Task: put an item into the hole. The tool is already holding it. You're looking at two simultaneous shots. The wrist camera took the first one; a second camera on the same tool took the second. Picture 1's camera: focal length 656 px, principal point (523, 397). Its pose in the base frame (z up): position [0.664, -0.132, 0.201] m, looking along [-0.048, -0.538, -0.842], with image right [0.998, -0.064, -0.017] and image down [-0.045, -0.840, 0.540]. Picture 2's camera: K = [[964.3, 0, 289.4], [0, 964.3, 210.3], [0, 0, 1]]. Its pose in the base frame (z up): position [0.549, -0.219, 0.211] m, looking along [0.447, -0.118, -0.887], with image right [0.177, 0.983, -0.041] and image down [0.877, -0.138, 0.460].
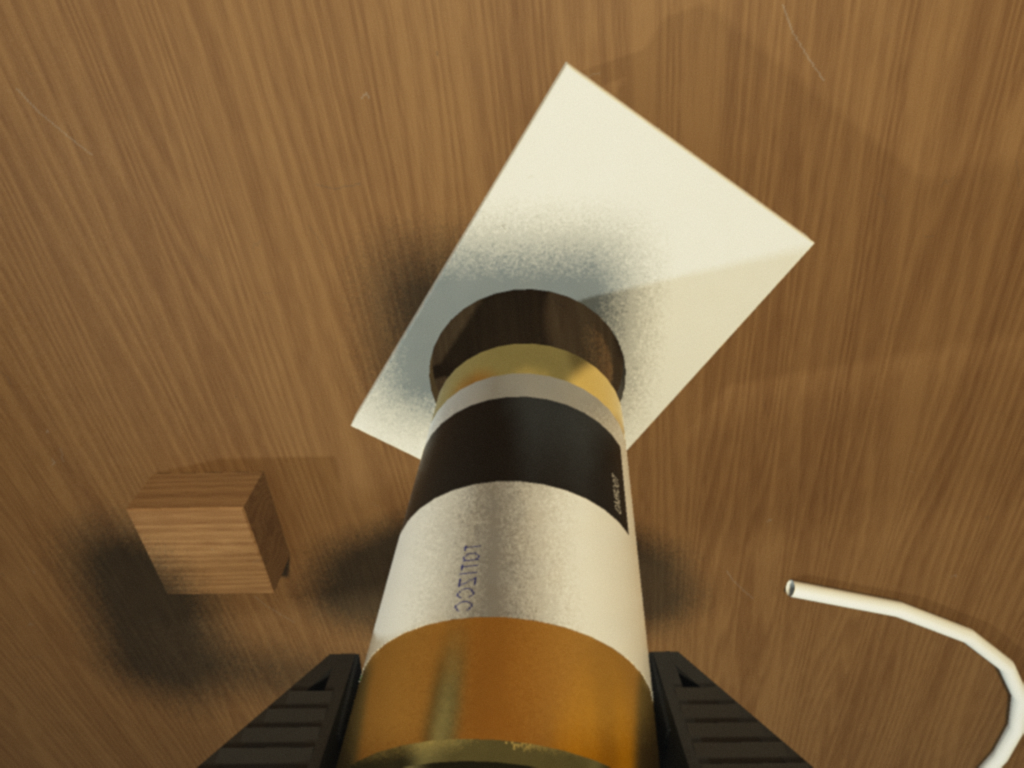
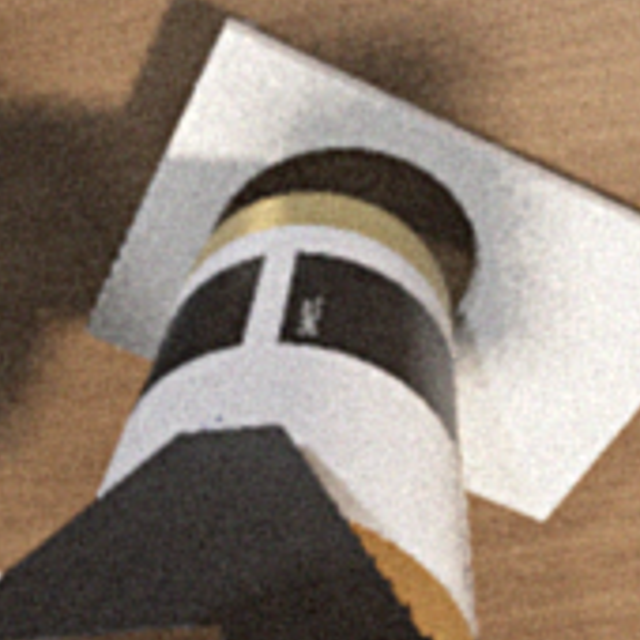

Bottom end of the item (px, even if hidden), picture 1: (528, 419)
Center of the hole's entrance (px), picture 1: (527, 380)
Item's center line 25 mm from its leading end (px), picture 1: (523, 478)
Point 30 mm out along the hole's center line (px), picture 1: (525, 439)
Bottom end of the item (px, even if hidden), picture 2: (316, 308)
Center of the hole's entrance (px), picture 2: (342, 272)
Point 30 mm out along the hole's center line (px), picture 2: (344, 353)
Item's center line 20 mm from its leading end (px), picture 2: (308, 364)
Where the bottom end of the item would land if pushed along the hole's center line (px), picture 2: (317, 276)
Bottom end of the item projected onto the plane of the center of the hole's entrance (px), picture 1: (529, 395)
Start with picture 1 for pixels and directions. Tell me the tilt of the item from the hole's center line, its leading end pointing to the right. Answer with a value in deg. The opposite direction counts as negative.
2.2
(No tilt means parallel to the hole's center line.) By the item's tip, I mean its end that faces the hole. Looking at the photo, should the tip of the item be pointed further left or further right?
It should be pointed further left.
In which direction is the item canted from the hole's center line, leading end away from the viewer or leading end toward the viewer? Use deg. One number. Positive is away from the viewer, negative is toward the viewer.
-3.5
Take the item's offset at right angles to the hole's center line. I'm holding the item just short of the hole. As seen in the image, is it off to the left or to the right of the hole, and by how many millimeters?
To the right, 1 mm
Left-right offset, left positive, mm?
-1 mm
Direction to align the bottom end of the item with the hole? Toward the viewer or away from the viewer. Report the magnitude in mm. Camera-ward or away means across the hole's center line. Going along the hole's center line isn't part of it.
6 mm toward
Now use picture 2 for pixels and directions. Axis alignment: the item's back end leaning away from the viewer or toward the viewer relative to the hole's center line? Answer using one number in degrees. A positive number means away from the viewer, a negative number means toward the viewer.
-1.9
